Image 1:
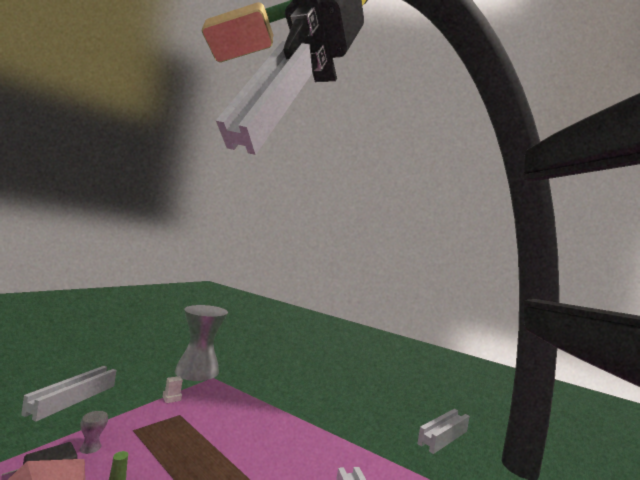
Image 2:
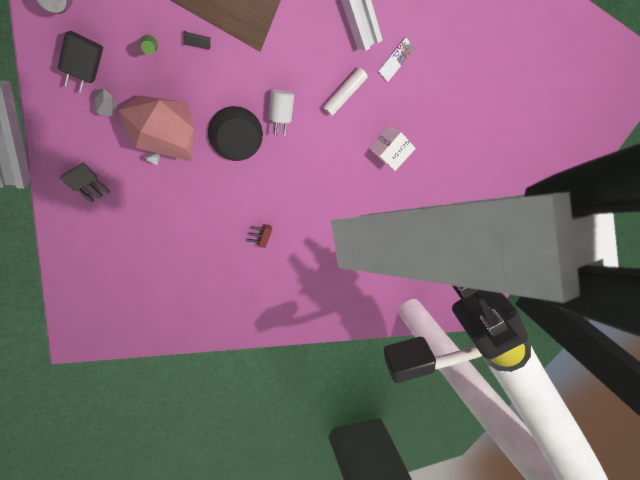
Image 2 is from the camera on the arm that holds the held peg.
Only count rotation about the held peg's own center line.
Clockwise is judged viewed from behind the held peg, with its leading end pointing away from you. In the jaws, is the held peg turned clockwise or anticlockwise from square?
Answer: Anticlockwise

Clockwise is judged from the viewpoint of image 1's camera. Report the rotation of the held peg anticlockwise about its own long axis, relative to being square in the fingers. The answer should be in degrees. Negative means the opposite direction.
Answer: -10
